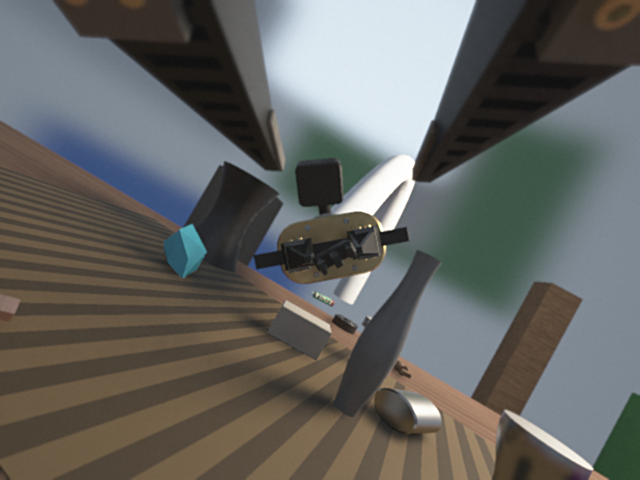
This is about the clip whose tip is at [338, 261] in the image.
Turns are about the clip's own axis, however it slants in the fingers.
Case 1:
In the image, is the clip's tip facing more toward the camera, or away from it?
Toward
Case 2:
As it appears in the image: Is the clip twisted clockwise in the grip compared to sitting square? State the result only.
No
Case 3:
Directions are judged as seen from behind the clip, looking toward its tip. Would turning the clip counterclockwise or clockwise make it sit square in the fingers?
Counterclockwise
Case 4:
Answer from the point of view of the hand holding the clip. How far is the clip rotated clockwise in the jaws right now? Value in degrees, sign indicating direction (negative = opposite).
+17.1
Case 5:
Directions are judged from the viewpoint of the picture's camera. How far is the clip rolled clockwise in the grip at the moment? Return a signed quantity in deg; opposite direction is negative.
-17.1
